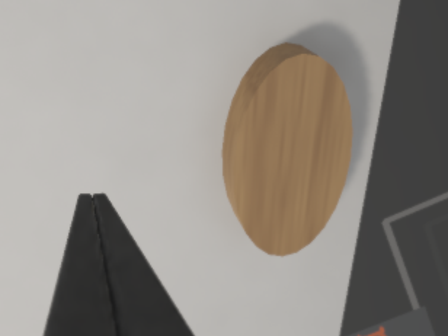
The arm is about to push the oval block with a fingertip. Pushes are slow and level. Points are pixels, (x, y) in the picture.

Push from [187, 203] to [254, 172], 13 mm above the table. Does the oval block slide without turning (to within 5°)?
Yes
